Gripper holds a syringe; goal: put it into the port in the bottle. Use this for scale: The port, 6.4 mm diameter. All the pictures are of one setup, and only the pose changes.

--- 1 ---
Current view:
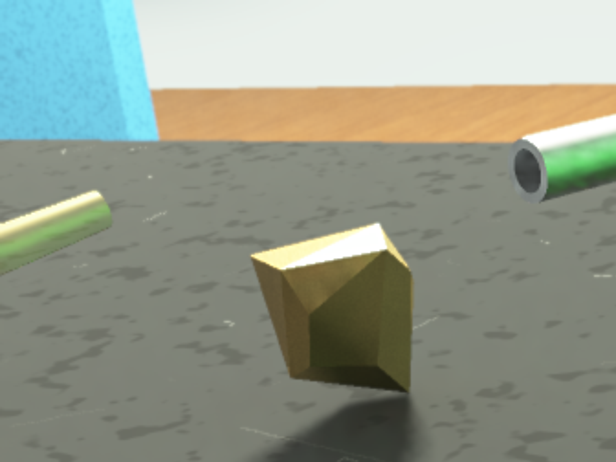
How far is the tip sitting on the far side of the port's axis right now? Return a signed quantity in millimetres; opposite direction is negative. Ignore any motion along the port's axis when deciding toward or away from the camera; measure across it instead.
0.6
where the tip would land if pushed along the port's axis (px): (511, 116)

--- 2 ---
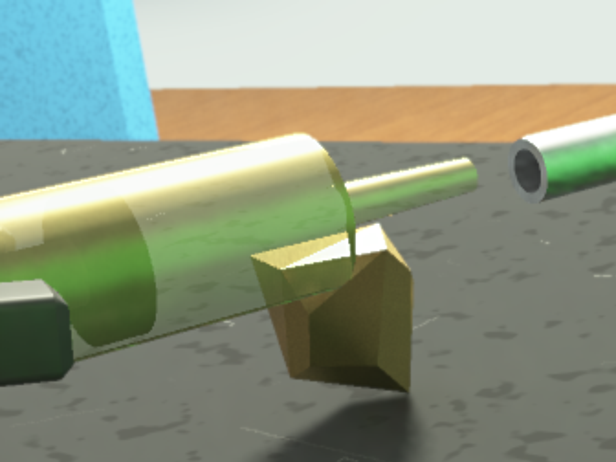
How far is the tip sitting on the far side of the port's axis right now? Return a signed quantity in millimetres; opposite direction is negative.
-0.3
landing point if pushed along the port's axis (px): (526, 160)

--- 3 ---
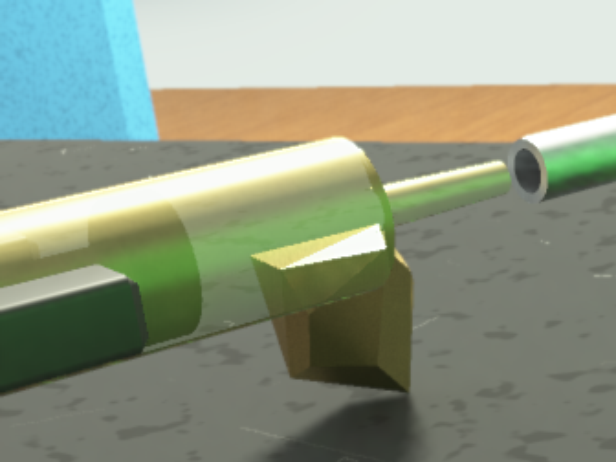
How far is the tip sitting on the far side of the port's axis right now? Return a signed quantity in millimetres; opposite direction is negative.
0.0
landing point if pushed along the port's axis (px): (527, 171)

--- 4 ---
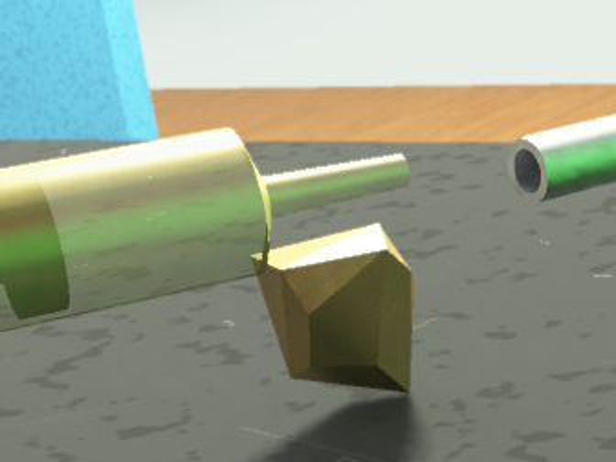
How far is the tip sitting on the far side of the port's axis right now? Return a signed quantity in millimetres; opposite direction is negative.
14.8
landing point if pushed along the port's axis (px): (466, 155)

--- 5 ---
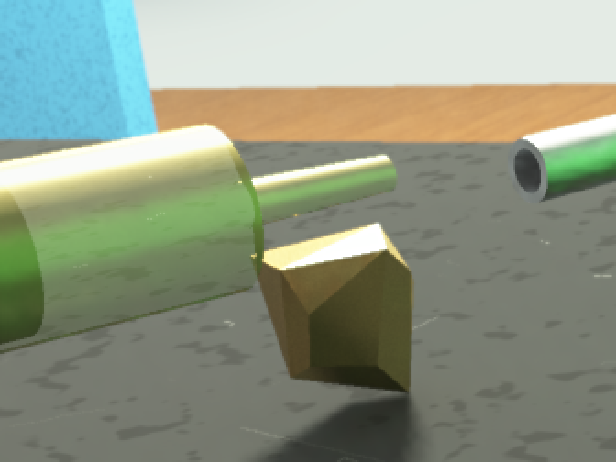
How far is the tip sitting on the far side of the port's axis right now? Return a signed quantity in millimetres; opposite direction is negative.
-4.8
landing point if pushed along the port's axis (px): (539, 137)
